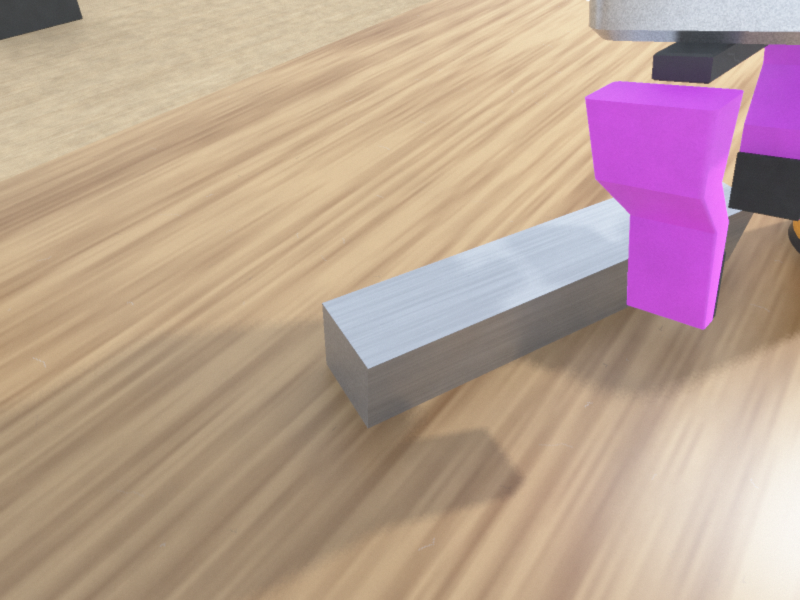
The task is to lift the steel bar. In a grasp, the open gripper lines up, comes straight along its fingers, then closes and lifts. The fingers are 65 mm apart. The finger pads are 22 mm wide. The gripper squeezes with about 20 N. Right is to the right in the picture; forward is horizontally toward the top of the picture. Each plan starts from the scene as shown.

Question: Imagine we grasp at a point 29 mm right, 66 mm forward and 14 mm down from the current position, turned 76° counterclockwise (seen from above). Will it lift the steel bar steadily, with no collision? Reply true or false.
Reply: false

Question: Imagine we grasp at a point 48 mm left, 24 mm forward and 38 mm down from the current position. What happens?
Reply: A finger hits the steel bar on the way in.

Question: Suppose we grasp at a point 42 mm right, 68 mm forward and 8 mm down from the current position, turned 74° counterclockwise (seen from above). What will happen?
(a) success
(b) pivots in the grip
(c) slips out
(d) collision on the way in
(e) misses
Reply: e
